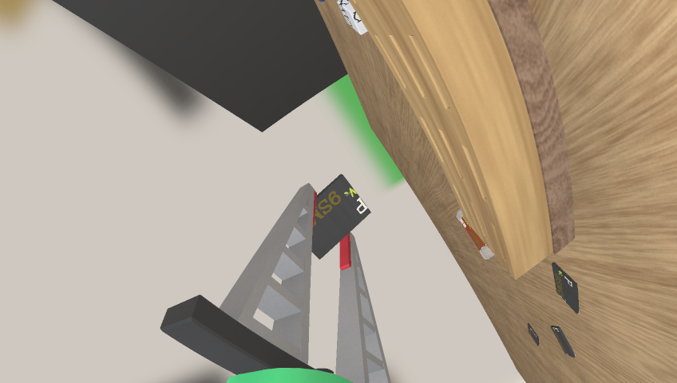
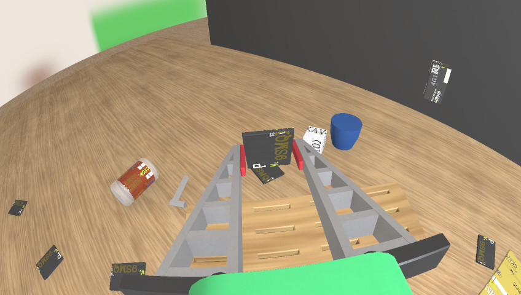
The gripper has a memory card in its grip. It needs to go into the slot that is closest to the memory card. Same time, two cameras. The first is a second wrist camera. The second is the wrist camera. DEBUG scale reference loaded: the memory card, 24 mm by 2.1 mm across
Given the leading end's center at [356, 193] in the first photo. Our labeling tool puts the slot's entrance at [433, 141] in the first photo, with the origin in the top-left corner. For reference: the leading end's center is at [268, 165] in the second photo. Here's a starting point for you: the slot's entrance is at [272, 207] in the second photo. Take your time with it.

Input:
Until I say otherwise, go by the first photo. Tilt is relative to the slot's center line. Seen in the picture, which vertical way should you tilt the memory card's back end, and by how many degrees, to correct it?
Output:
Up, 10°
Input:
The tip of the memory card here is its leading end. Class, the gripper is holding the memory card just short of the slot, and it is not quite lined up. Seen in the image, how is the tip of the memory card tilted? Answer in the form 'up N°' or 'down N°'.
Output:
up 10°
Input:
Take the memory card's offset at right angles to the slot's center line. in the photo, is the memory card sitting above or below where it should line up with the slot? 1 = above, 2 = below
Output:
2
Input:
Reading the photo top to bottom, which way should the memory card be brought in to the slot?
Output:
Toward the top
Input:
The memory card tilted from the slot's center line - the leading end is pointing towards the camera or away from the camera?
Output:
Away
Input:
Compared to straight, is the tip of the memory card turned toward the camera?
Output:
No
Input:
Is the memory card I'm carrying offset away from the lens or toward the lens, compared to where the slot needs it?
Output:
It's offset away from the lens.
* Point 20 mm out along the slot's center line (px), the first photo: [395, 166]
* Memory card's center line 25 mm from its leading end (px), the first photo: [314, 232]
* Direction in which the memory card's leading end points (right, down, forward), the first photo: [0.73, -0.67, 0.12]
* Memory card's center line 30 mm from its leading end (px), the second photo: [268, 134]
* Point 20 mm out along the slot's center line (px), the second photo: [271, 189]
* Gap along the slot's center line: 40.9 mm
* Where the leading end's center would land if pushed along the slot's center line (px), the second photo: [269, 207]
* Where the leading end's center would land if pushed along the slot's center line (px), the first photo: [434, 143]
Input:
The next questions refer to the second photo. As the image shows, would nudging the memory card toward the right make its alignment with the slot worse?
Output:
No
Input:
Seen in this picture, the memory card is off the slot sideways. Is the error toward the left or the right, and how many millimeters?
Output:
Toward the left, 1.5 mm
